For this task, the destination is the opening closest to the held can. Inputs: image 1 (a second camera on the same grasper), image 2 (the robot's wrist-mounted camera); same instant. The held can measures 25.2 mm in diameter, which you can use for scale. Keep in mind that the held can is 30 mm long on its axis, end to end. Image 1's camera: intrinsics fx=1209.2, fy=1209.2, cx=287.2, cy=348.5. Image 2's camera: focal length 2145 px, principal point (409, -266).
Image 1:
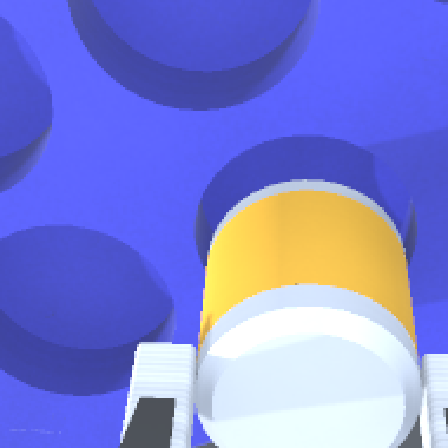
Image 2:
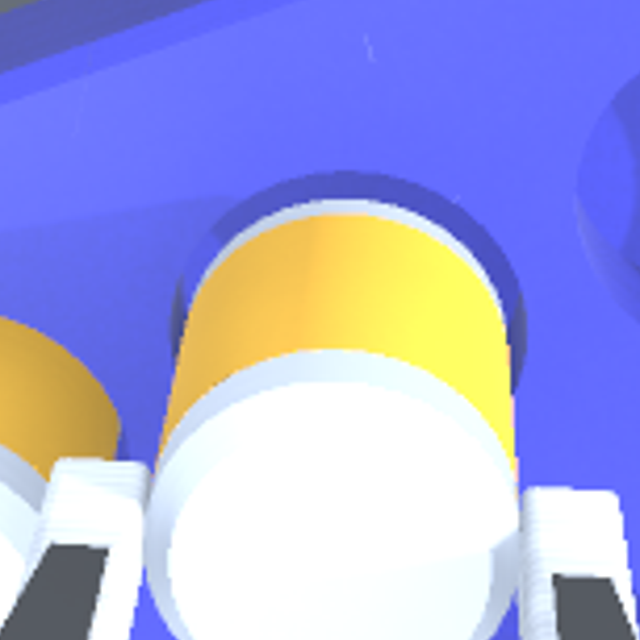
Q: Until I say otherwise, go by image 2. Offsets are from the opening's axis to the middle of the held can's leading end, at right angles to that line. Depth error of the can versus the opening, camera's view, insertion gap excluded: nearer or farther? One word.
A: nearer

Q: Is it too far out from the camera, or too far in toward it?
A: Too far in toward the camera, 2 mm.

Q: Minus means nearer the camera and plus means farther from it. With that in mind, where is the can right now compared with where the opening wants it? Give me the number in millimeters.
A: -2 mm
